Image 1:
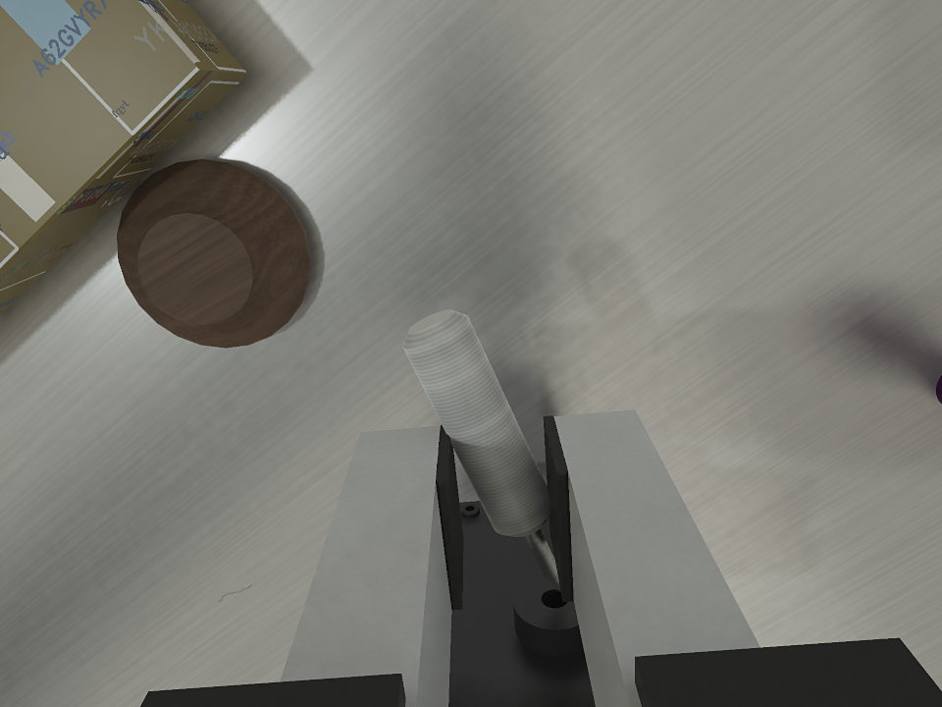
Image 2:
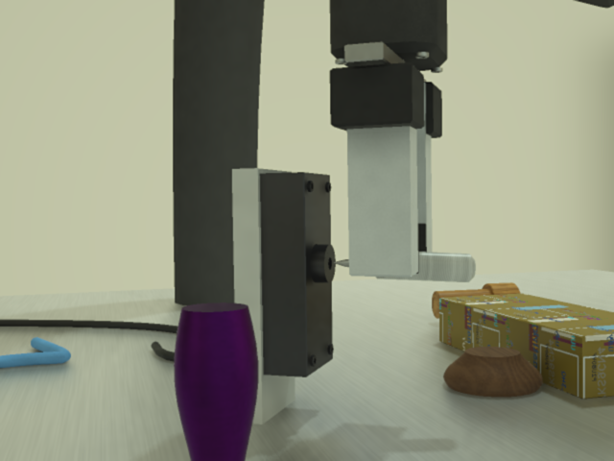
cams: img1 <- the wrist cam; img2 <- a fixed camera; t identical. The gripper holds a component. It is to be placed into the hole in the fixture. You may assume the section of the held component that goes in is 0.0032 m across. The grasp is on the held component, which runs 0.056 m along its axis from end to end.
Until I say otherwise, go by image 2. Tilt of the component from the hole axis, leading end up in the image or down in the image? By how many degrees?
Up, 1.7°
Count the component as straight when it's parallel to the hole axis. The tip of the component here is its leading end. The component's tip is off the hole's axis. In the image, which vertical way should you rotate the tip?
Down
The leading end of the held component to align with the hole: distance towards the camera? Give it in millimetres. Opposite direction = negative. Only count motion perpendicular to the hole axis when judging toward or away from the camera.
-1.2
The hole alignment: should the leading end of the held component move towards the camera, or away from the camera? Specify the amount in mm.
Away, 1.2 mm
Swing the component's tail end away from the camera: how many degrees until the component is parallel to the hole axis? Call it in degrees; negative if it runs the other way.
-19.3
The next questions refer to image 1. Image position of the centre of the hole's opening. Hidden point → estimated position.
(554, 598)
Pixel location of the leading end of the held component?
(560, 591)
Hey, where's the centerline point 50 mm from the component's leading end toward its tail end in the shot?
(446, 354)
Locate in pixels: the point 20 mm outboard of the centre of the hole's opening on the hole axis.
(549, 507)
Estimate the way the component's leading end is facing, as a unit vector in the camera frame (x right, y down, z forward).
[0.41, 0.87, 0.27]
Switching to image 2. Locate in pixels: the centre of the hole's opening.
(330, 263)
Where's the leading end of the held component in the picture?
(334, 262)
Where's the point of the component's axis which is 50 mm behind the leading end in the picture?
(457, 267)
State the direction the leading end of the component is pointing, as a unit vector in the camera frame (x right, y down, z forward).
[-1.00, -0.04, -0.01]
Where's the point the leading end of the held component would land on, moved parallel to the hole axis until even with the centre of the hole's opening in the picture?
(329, 262)
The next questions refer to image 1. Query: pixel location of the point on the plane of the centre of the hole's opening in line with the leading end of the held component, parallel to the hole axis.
(561, 599)
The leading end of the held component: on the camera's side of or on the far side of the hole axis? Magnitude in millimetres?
Camera's side, 0.4 mm
